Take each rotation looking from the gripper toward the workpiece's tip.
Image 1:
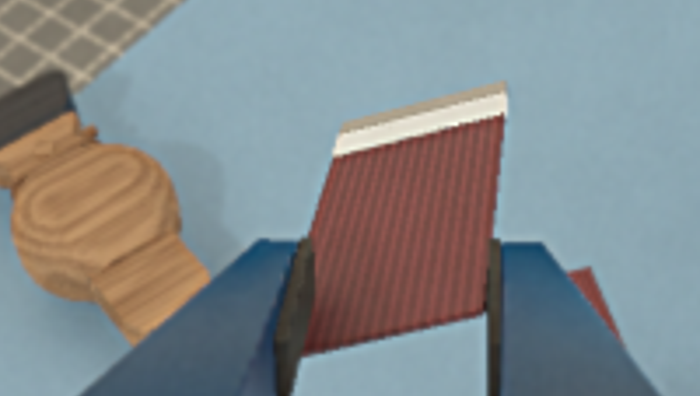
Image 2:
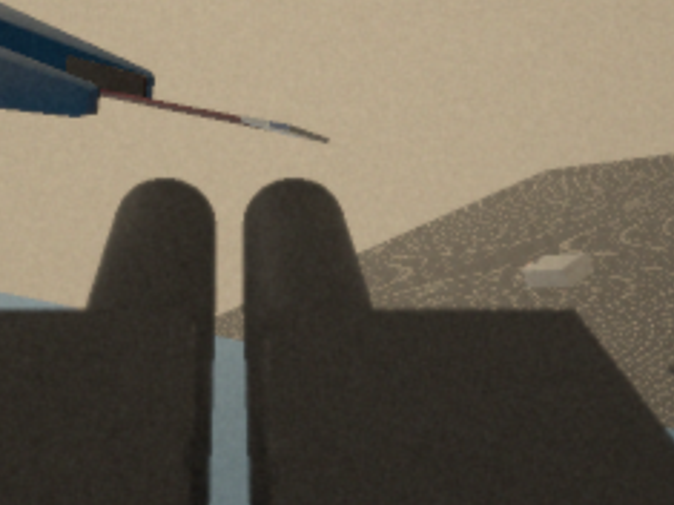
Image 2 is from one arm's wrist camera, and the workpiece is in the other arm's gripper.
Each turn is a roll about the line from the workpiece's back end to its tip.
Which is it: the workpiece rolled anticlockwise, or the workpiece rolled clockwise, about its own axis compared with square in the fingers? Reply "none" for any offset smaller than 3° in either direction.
anticlockwise
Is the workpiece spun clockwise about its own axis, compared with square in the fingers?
no
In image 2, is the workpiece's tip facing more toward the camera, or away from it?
toward
